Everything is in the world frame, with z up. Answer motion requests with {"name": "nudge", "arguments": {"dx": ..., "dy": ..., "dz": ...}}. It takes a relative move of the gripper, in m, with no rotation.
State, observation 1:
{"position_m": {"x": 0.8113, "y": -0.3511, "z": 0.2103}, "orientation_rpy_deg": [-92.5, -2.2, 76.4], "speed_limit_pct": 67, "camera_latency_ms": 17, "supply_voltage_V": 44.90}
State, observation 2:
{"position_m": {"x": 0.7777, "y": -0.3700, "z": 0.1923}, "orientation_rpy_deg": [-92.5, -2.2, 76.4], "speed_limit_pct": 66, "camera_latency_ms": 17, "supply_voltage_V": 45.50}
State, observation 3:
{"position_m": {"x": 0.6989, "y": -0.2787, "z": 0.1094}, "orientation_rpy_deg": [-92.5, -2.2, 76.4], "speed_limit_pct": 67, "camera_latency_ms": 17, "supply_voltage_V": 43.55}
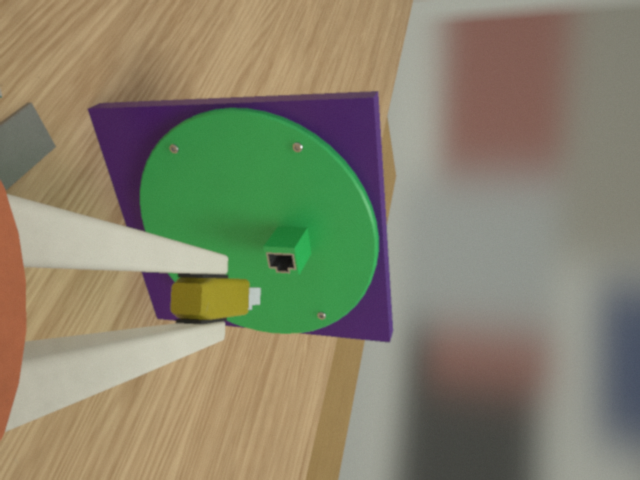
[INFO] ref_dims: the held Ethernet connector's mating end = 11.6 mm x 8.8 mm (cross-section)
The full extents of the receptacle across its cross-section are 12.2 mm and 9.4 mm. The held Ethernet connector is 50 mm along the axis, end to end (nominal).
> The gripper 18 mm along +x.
{"name": "nudge", "arguments": {"dx": 0.0180, "dy": 0.0000, "dz": 0.0000}}
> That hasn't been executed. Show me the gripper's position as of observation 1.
{"x": 0.8113, "y": -0.3511, "z": 0.2103}
